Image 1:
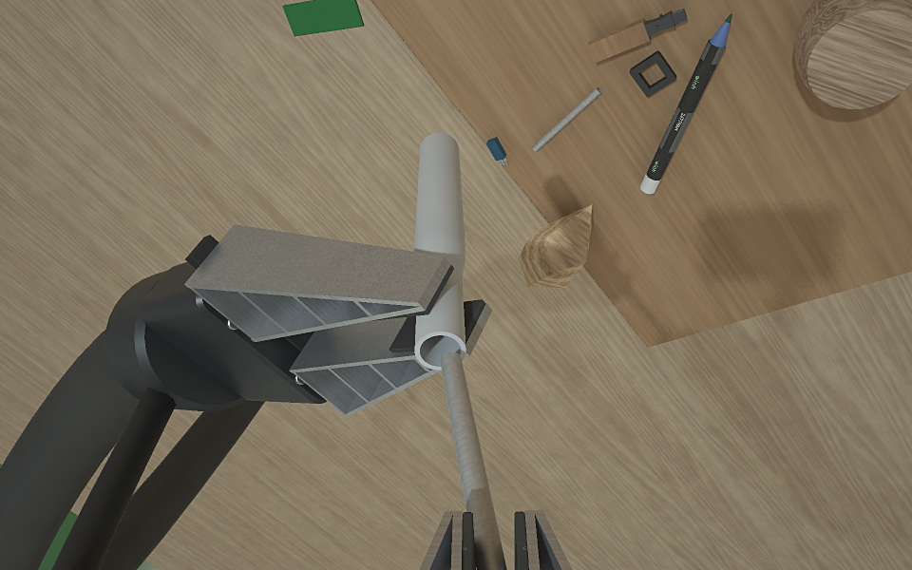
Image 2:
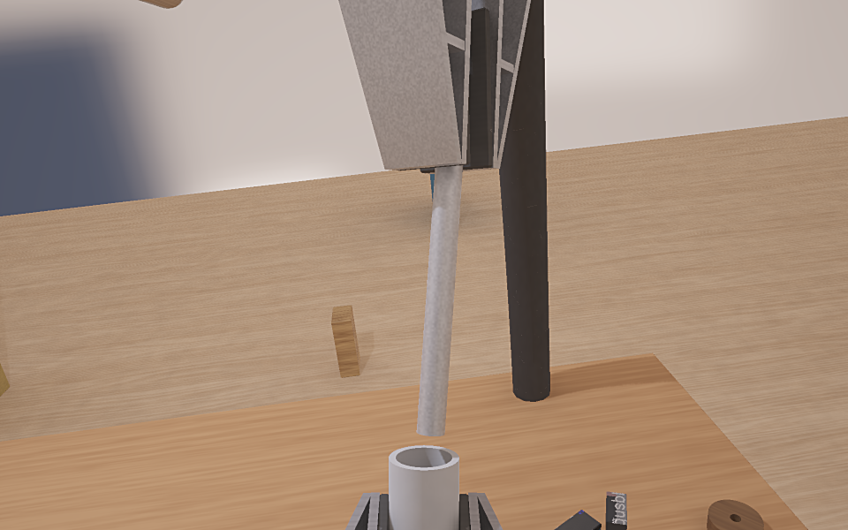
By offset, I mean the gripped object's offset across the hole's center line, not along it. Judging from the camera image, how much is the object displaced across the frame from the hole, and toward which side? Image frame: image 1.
2.6 mm toward the right
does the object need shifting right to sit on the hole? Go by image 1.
no
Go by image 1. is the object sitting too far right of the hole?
yes
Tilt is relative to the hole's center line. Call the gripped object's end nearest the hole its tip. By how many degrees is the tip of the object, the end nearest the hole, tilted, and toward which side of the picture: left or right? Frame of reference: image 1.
7° to the left
